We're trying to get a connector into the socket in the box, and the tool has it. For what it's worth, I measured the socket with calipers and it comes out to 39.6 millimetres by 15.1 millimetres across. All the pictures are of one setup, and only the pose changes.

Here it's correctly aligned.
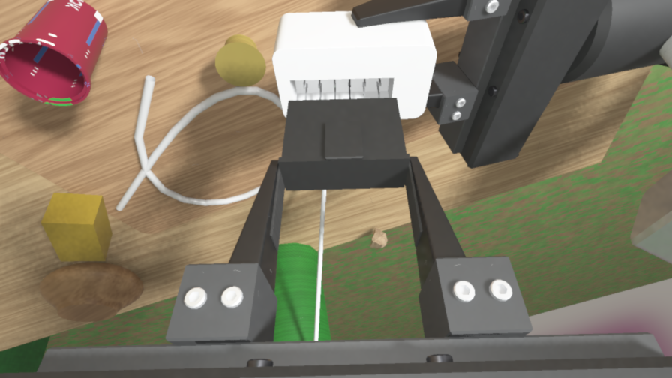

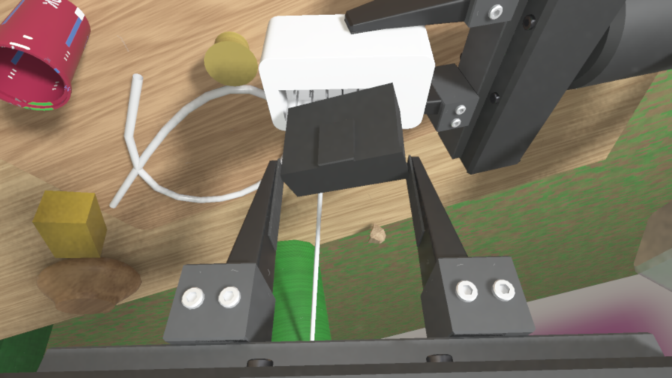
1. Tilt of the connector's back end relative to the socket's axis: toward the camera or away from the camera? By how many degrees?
Away, 3°
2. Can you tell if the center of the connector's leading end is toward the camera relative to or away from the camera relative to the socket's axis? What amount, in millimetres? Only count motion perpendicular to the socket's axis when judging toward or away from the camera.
Toward, 0.1 mm
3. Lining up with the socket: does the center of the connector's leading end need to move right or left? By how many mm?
Left, 3.7 mm
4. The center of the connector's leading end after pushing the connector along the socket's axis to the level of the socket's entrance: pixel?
(344, 104)

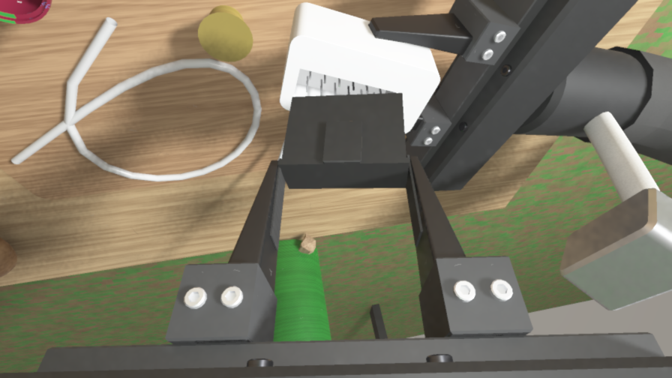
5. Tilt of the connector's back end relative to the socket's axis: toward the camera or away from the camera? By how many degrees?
Away, 7°
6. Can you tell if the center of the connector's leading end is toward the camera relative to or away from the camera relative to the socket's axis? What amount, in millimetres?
Toward, 4.5 mm
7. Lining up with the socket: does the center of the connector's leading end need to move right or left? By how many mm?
Left, 1.2 mm
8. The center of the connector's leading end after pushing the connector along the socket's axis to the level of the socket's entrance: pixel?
(346, 86)

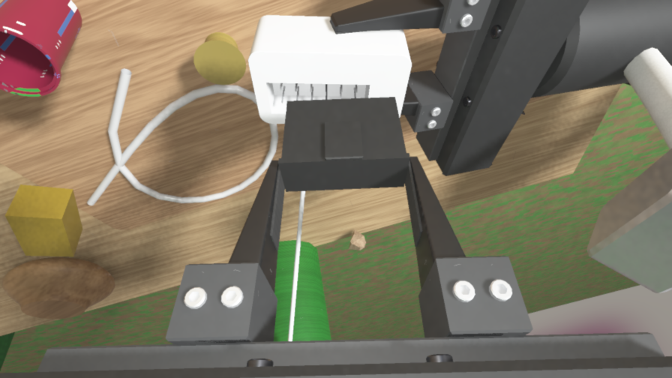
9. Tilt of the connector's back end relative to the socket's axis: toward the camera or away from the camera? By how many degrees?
0°
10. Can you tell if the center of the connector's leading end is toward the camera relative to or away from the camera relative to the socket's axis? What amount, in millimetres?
Toward, 2.0 mm
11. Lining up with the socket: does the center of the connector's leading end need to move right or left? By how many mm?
Left, 8.9 mm
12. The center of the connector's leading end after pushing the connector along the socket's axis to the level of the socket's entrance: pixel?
(341, 96)

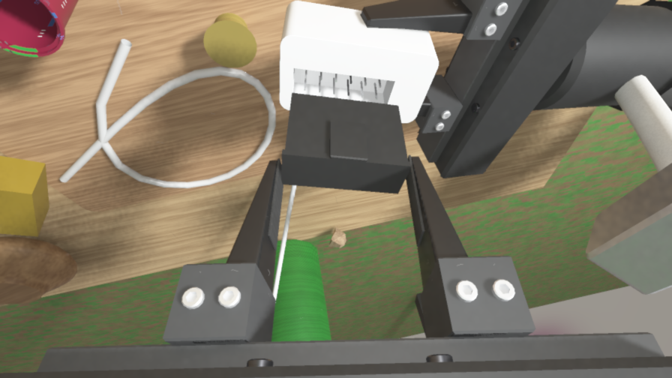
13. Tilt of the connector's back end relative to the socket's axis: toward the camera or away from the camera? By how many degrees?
0°
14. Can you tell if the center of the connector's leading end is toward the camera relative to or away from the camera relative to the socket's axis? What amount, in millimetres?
0.0 mm
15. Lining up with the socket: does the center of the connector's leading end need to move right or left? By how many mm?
0.0 mm
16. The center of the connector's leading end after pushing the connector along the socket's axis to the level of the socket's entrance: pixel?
(342, 90)

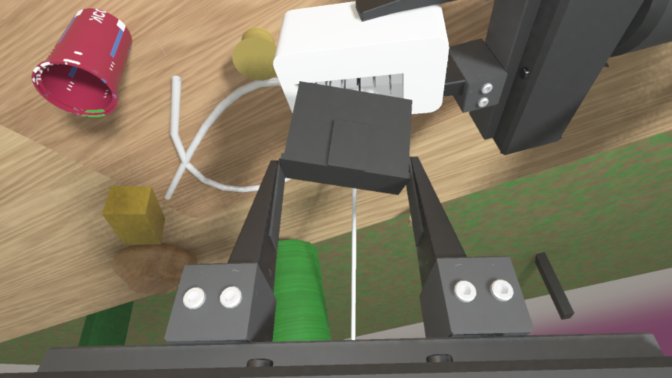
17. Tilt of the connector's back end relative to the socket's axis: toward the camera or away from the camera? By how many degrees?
Away, 9°
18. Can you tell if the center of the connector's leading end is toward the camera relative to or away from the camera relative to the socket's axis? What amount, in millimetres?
Toward, 2.6 mm
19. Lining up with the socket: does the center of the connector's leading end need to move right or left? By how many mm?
Left, 1.3 mm
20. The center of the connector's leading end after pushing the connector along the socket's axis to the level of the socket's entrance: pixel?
(354, 89)

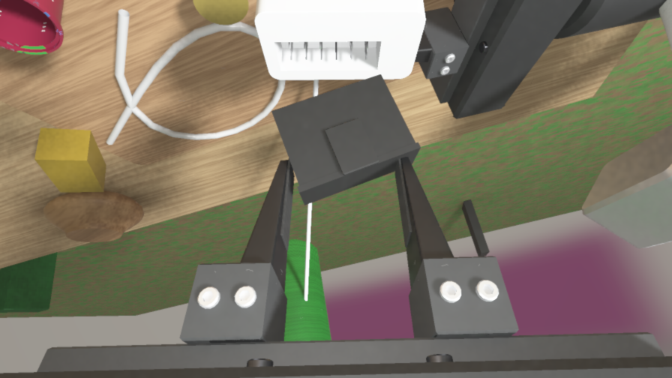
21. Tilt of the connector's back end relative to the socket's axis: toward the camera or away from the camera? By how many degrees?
Away, 3°
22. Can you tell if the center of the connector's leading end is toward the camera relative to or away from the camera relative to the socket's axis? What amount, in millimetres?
Toward, 3.2 mm
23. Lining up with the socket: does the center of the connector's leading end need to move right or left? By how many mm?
Right, 0.3 mm
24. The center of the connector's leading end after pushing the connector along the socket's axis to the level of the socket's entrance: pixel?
(327, 50)

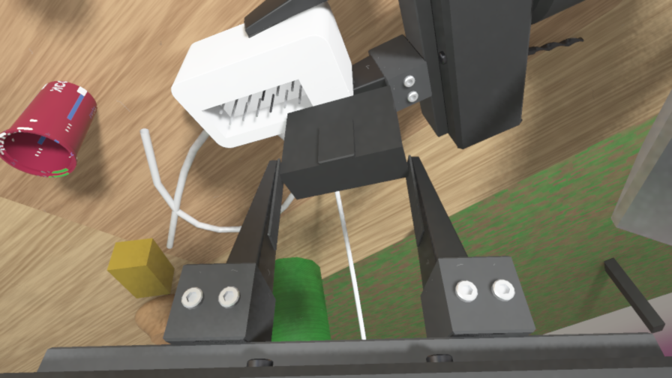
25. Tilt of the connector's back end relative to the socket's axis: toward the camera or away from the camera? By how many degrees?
0°
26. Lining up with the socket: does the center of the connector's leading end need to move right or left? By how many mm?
Left, 31.1 mm
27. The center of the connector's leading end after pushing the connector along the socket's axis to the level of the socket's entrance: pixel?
(342, 113)
